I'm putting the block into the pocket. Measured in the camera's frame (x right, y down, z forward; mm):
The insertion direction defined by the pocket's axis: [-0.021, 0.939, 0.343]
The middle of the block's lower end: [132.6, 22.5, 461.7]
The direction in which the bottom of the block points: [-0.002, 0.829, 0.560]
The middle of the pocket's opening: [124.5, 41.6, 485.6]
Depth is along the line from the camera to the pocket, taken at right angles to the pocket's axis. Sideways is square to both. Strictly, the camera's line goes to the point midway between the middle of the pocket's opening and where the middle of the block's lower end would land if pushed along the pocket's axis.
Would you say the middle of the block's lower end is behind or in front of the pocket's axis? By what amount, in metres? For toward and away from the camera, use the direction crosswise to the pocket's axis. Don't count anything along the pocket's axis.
In front, 0.013 m
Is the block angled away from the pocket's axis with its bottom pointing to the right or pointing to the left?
Left
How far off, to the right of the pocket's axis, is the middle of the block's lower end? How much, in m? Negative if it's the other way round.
0.012
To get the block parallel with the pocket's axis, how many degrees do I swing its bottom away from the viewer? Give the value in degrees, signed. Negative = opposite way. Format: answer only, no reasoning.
-14
